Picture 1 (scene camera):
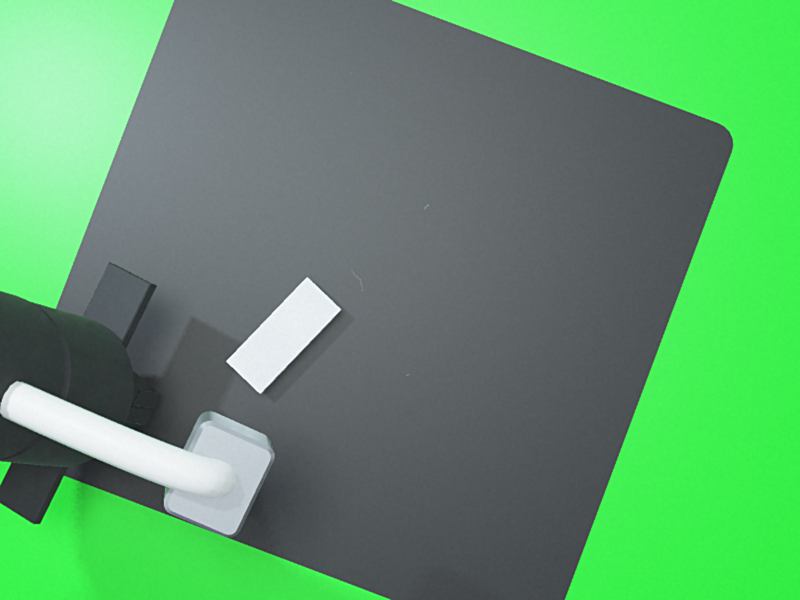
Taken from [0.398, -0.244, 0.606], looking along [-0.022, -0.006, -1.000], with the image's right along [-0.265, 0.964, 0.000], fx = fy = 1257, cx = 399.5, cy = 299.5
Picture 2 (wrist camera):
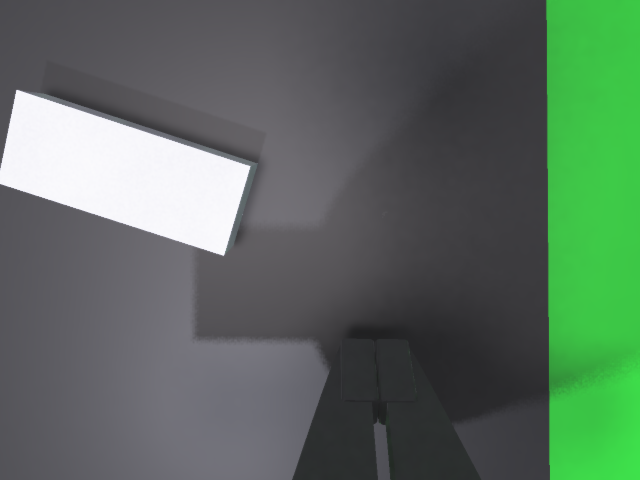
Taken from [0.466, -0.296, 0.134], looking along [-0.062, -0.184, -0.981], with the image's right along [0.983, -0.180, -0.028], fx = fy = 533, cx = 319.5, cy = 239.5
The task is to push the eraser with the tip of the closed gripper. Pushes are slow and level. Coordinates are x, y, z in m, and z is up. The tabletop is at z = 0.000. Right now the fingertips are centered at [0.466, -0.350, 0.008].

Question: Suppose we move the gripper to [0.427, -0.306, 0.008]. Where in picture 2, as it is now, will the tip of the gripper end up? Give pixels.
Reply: [183, 205]

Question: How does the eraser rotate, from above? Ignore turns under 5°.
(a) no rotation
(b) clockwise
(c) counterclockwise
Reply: a
